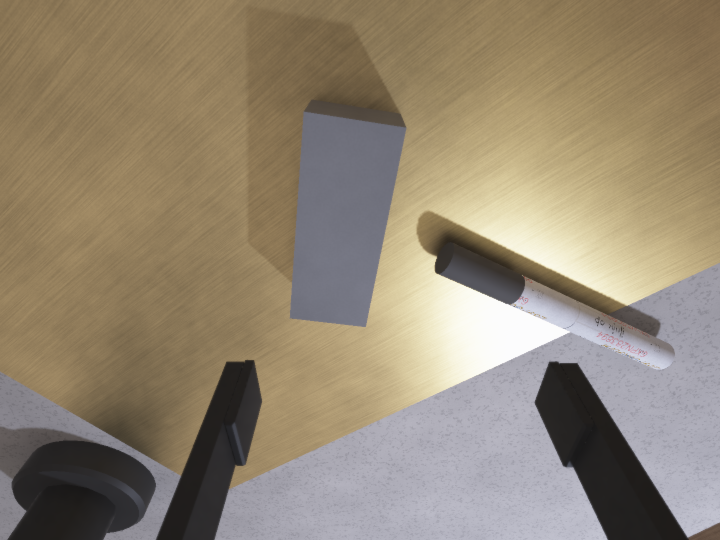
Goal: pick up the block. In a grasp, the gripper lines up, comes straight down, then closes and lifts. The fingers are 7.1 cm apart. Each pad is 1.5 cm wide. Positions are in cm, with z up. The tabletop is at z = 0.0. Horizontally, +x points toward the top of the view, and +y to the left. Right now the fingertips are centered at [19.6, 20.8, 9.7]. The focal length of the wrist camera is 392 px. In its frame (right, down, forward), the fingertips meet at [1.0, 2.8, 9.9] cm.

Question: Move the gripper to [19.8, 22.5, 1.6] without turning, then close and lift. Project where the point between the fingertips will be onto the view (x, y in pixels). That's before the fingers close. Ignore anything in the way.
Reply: [344, 229]

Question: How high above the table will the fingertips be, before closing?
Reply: 1.6 cm

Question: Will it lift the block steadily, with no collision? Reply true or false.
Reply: true
